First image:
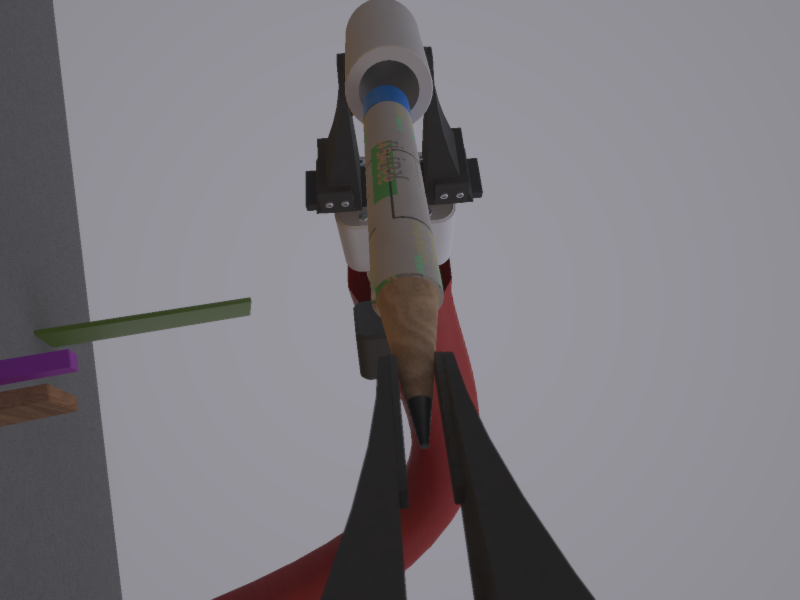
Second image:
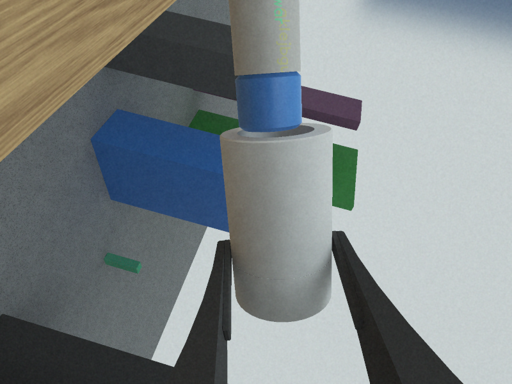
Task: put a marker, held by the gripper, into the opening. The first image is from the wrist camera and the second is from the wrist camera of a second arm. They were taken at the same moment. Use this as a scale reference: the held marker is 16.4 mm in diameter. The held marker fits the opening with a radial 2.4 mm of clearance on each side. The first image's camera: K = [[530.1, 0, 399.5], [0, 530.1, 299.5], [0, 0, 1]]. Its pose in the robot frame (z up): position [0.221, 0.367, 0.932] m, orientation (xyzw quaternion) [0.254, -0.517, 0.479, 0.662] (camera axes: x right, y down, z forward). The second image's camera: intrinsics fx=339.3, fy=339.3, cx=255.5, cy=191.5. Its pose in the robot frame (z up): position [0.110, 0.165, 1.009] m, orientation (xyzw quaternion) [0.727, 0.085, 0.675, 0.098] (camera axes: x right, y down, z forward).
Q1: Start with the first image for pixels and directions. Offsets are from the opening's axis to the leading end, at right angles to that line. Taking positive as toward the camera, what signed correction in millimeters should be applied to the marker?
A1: +4.7 mm
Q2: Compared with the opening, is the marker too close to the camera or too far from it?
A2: Too far
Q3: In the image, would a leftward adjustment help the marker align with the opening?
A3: No
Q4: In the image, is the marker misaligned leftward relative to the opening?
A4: Yes
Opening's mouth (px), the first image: (389, 91)
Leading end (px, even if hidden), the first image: (385, 106)
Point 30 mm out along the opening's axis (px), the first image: (394, 132)
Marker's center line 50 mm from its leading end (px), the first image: (394, 184)
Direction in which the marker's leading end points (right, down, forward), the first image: [-0.07, -0.70, 0.71]
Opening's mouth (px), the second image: (275, 130)
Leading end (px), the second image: (270, 127)
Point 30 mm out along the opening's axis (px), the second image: (269, 9)
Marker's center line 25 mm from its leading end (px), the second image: (264, 22)
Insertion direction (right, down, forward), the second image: [0.07, 0.94, 0.32]
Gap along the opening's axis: 1.6 mm
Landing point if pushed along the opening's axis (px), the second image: (270, 133)
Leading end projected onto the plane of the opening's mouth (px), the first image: (385, 104)
